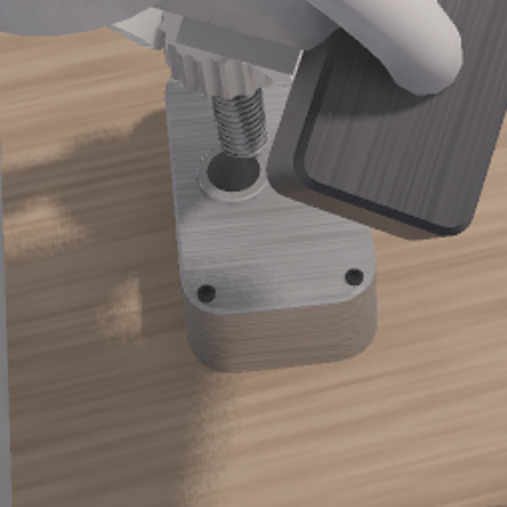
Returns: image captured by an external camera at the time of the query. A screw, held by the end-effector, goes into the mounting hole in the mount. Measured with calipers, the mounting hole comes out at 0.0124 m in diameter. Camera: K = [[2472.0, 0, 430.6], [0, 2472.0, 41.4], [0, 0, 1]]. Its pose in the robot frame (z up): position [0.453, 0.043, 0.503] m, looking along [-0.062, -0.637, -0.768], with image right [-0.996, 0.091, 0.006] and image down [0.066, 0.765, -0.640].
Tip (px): (243, 140)
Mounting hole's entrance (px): (233, 170)
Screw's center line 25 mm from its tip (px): (232, 67)
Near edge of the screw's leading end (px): (245, 158)
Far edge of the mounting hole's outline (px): (231, 149)
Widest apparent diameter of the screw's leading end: 49 px
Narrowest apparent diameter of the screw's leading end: 37 px
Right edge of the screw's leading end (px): (268, 137)
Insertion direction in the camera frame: [-0.01, 0.64, 0.77]
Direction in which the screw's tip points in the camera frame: [0.05, 0.68, 0.73]
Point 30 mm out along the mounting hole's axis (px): (226, 90)
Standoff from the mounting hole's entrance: 3.8 mm
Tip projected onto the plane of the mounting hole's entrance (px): (244, 150)
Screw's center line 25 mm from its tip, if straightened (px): (238, 72)
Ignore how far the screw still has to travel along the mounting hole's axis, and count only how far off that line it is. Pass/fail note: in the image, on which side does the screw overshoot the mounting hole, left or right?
Right
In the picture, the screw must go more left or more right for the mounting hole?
More left
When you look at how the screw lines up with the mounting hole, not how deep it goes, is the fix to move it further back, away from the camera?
No
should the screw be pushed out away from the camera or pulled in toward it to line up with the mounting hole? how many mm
pulled in toward the camera, 5.7 mm
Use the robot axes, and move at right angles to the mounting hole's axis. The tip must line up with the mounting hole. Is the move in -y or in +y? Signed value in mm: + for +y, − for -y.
+5.8
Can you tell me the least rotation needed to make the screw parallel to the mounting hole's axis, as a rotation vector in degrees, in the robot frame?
[-4, -3, 0]
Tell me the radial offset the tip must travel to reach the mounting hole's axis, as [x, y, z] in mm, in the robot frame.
[2.8, 5.8, 0.0]
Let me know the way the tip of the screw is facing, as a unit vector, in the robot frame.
[-0.05, 0.06, -1.00]
